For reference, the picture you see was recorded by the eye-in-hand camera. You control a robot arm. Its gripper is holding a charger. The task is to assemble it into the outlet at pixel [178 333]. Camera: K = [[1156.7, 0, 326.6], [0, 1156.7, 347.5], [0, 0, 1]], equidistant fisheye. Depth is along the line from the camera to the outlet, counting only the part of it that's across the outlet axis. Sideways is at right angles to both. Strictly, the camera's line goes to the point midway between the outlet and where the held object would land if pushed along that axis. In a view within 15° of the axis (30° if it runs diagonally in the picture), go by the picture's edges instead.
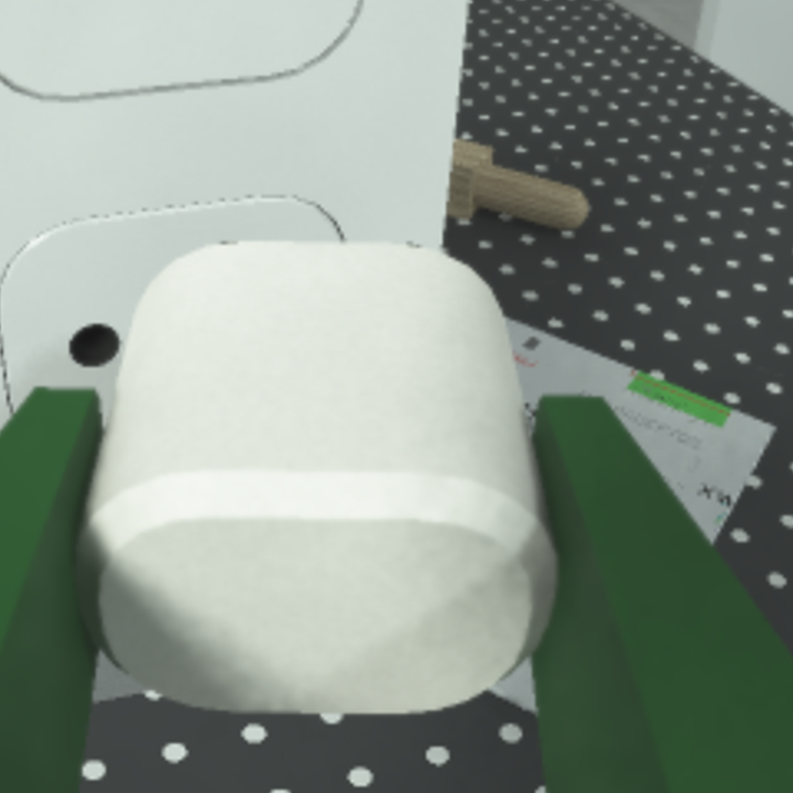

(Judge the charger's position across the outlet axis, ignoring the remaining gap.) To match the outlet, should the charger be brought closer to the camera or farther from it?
Farther

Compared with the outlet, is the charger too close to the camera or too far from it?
Too close

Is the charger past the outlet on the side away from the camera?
No

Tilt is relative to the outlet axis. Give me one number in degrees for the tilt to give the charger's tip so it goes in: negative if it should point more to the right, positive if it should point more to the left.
+17.2°

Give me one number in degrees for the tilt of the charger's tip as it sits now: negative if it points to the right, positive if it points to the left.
-17.2°

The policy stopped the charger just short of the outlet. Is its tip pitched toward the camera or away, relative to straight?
Its tip is pitched away from the camera.

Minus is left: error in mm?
17.7 mm

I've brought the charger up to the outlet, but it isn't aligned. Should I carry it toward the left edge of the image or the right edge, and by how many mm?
The left edge, 17.7 mm
